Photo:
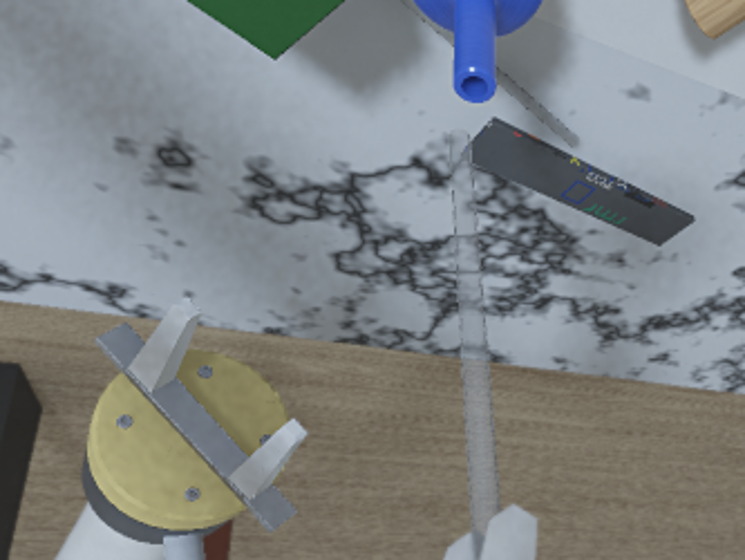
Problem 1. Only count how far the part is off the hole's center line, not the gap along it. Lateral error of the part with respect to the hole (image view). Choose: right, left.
Left
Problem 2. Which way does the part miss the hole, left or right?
left
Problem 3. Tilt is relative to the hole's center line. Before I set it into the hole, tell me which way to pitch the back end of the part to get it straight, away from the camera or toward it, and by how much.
Away from the camera by 7°
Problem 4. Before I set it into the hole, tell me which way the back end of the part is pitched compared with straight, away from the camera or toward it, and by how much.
Toward the camera by 7°
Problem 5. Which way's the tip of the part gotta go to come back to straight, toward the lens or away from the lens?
Toward
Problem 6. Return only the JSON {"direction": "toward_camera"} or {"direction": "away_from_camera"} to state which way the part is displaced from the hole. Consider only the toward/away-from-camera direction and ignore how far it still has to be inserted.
{"direction": "away_from_camera"}
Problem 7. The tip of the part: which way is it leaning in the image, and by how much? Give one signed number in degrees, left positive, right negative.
3°
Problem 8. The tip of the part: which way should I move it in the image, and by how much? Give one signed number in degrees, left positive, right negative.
-3°
